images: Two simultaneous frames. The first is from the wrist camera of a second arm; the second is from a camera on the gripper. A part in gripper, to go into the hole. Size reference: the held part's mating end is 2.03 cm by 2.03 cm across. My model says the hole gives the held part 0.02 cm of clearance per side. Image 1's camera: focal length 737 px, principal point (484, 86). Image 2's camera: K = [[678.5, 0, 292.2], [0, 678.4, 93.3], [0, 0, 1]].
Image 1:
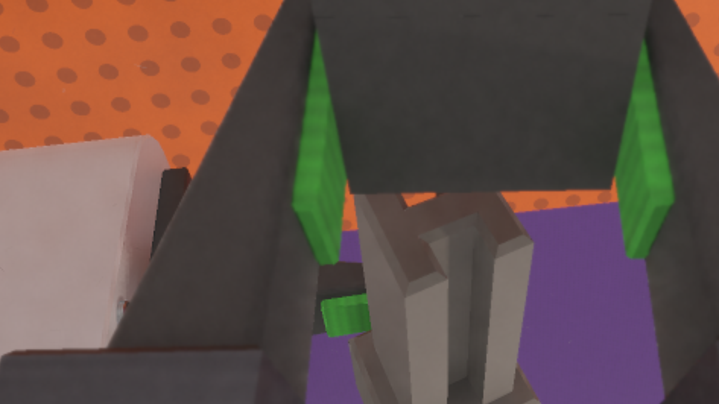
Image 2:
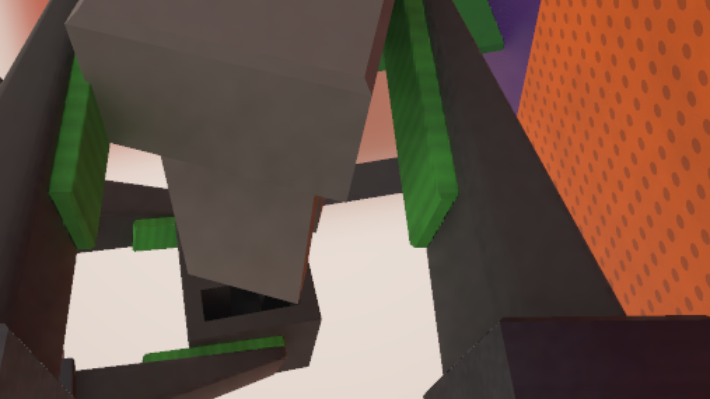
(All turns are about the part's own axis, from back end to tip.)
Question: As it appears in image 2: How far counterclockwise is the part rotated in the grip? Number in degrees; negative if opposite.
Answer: -16
